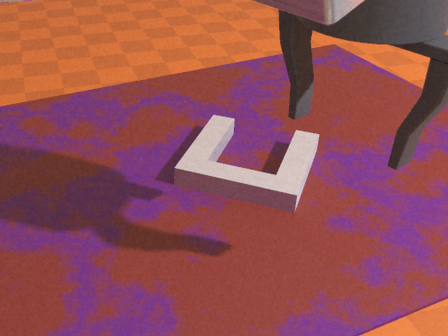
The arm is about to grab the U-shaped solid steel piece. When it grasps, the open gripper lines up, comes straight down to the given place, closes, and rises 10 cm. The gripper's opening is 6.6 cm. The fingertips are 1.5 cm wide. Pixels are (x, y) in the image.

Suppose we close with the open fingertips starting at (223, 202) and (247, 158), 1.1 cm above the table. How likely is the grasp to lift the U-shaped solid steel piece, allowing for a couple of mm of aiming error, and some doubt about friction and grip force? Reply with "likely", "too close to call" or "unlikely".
too close to call
